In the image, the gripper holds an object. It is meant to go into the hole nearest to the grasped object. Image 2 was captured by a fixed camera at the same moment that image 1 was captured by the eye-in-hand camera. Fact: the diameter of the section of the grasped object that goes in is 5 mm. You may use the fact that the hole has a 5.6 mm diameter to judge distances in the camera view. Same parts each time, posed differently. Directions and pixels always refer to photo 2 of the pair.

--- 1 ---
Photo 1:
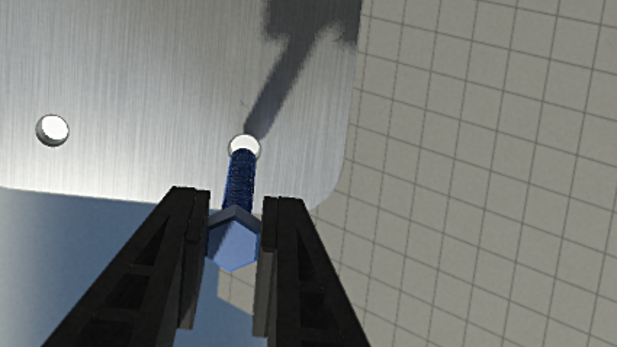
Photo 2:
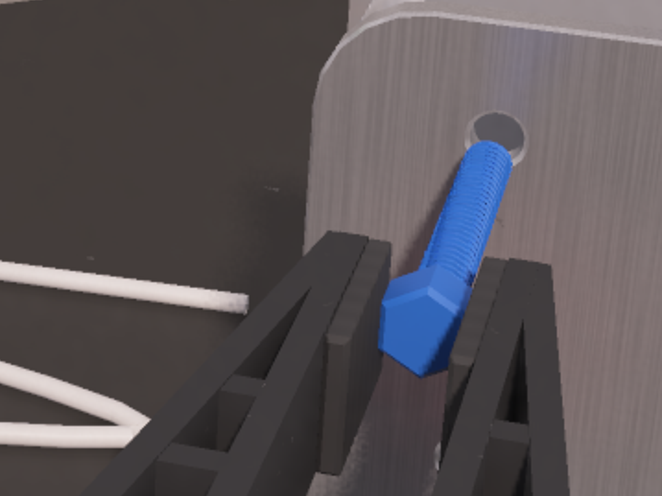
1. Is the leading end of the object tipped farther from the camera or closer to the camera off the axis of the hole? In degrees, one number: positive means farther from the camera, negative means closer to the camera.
0

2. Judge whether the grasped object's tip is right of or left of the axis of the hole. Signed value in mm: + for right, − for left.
0.0

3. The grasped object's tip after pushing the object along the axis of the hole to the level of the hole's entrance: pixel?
(496, 139)

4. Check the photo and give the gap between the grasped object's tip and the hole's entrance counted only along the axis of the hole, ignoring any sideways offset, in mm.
5.8

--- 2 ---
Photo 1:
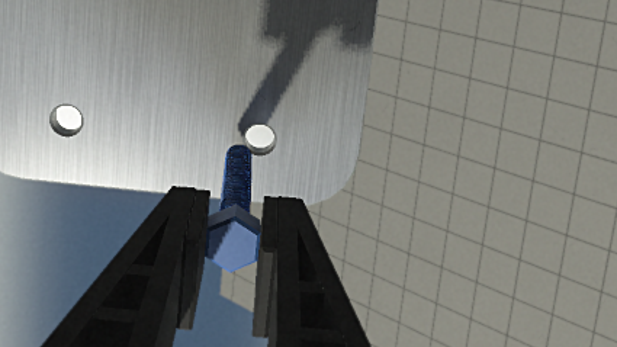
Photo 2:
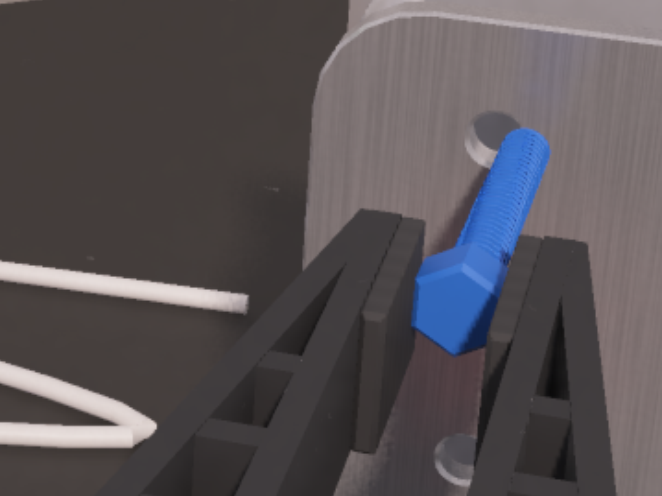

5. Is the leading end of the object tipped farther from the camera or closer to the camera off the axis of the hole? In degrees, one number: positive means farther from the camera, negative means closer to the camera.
1

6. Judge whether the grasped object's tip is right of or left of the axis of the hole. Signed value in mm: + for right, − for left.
3.1

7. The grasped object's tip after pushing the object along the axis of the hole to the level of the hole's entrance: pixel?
(532, 128)

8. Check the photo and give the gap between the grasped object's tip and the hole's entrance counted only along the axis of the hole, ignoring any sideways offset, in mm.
5.5
